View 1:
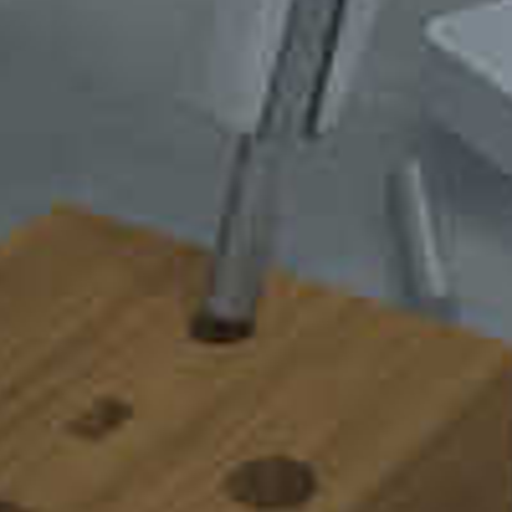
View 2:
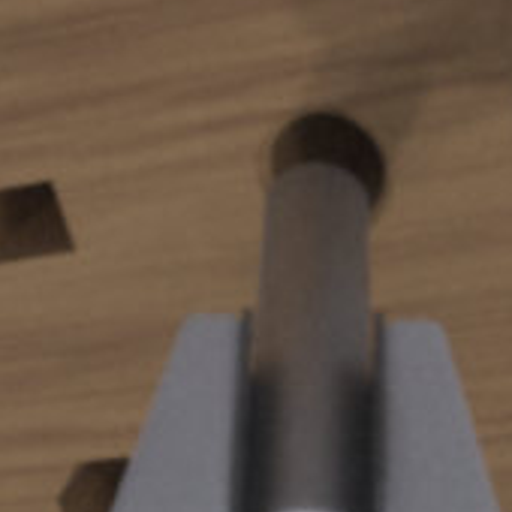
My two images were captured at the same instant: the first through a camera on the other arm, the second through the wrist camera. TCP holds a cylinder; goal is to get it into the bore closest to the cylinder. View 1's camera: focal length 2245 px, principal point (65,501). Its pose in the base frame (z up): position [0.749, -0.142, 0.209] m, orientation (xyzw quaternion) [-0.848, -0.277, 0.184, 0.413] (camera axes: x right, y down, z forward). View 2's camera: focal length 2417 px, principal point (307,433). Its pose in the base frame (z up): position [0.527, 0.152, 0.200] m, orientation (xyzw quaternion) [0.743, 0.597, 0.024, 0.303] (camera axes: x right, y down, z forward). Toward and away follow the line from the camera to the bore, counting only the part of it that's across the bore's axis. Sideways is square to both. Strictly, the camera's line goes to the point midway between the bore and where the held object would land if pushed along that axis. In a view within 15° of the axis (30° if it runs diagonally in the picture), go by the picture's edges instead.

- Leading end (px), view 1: (229,309)
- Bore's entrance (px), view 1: (220,324)
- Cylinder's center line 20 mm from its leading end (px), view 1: (261,177)
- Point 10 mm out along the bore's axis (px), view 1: (217,263)
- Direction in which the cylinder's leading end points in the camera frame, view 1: [-0.19, 0.87, 0.45]
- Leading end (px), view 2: (316,210)
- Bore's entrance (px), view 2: (324,172)
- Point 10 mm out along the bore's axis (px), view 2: (281,225)
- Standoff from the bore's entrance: 3.2 mm
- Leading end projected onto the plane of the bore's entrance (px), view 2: (329,194)
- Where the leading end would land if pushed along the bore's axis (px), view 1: (230,327)
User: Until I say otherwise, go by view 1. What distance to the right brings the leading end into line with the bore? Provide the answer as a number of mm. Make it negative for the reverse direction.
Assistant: -1.4
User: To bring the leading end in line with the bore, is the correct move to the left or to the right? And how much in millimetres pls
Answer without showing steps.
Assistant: Left, 1.4 mm
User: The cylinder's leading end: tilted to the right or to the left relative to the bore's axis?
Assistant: Left
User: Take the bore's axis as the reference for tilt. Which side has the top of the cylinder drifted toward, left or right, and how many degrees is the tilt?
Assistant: Right, 15°
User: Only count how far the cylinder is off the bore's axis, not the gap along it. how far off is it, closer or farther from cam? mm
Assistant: closer, 1.2 mm
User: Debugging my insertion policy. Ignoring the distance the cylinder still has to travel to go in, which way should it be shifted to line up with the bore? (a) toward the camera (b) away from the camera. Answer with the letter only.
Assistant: b
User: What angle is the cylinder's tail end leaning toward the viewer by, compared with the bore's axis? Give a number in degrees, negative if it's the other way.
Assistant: -10
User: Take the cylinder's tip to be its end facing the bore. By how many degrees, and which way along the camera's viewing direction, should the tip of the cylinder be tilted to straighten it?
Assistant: 10° away from the camera
